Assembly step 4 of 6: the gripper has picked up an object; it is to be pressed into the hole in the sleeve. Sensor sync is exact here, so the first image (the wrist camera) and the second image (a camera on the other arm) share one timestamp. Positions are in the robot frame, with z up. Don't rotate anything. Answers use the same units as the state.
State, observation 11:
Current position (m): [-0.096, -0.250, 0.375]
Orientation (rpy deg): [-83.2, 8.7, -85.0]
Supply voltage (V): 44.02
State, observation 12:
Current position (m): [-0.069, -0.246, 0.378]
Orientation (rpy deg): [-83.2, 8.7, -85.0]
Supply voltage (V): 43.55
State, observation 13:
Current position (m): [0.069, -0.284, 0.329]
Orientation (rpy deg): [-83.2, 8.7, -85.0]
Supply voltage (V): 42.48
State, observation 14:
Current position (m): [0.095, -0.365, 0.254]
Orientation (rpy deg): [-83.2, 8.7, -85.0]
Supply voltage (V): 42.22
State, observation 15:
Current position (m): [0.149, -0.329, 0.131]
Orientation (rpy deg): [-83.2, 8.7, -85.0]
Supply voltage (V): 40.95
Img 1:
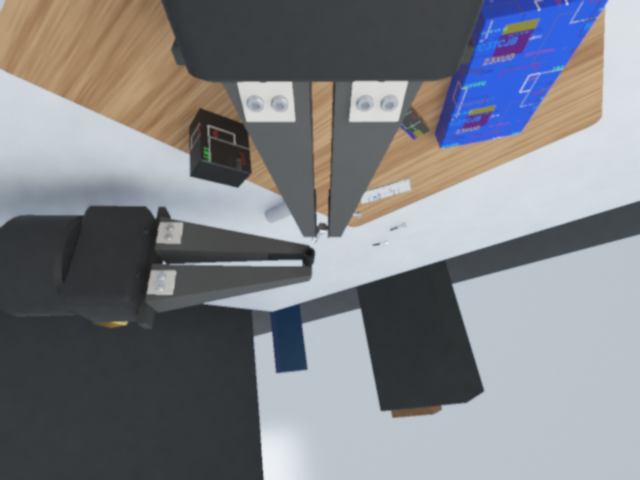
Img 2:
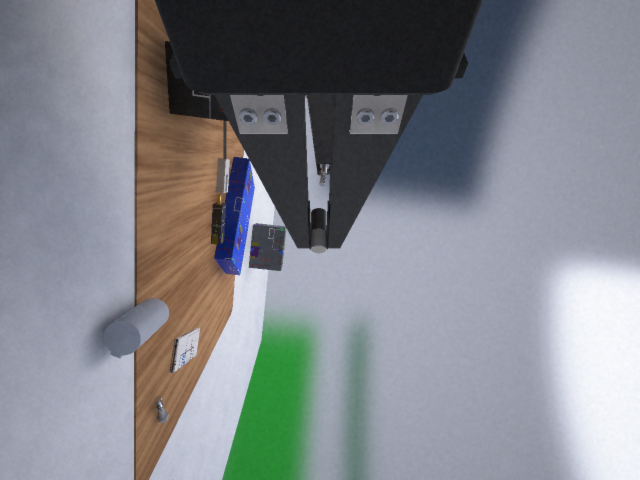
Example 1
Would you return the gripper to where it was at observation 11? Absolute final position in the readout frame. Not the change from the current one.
[-0.096, -0.250, 0.375]
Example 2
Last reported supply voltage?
40.95 V
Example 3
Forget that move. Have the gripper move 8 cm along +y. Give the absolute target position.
[0.149, -0.249, 0.131]
